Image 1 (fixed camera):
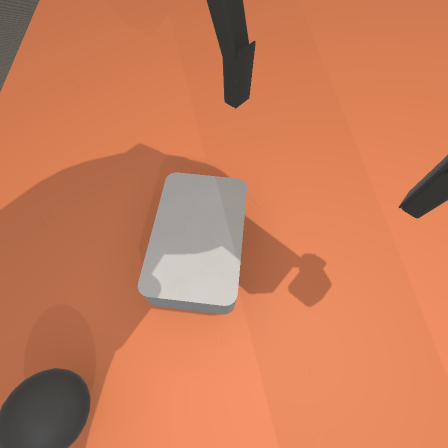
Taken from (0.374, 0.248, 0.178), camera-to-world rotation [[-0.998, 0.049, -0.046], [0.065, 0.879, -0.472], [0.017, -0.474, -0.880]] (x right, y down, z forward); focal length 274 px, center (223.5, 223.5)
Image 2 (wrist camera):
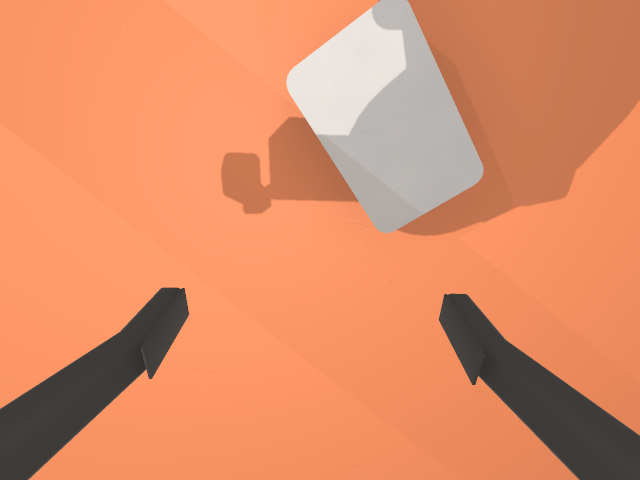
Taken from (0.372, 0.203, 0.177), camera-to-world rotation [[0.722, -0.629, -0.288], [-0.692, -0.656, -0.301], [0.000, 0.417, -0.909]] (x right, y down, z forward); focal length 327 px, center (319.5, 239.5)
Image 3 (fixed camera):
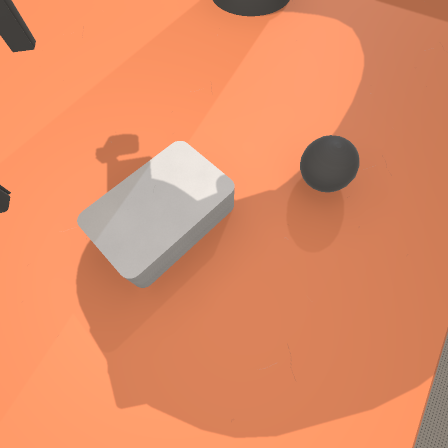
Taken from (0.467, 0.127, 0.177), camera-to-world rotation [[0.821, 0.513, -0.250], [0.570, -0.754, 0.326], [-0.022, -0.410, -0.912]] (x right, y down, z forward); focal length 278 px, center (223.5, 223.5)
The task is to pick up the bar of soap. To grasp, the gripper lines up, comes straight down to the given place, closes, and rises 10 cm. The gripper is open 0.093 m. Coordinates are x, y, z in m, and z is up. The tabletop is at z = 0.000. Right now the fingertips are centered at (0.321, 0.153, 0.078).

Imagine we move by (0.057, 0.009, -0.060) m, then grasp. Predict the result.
It's held firmly, and lifts cleanly.

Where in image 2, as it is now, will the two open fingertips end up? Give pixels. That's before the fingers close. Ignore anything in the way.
(291, 145) and (486, 150)
